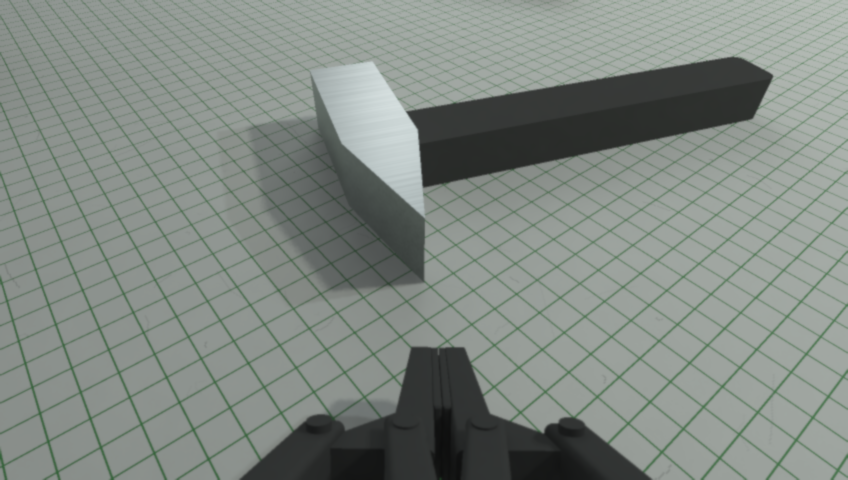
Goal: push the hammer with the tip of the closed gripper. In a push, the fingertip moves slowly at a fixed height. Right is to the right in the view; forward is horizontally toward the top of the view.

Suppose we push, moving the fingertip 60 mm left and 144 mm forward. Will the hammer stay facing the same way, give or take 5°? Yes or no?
Yes

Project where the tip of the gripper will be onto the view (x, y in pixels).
(304, 112)

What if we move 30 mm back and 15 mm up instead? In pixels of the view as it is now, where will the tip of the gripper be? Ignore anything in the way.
(442, 465)

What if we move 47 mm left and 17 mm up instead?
(248, 340)
